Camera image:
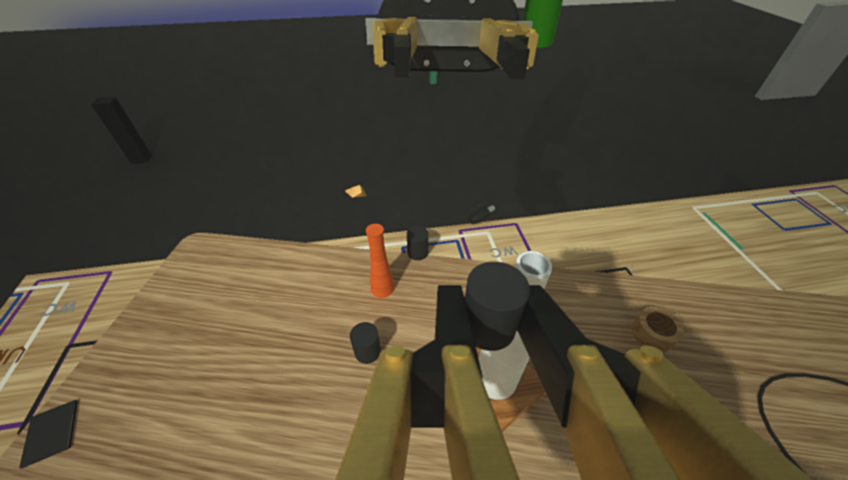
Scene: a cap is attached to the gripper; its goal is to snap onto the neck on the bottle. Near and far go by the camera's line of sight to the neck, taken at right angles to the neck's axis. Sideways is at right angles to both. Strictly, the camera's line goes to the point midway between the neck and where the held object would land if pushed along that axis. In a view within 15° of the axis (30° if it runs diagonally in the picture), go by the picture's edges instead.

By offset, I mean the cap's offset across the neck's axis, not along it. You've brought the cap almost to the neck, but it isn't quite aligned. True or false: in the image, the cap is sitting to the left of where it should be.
True

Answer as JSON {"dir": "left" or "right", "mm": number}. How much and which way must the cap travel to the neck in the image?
{"dir": "right", "mm": 9.9}

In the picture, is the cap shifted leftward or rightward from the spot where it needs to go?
It's shifted leftward.

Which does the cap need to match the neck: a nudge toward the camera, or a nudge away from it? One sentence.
It needs a nudge away from the camera.

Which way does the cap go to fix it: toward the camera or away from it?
Away from the camera, 38.2 mm.

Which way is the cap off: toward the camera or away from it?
Toward the camera, 38.2 mm.
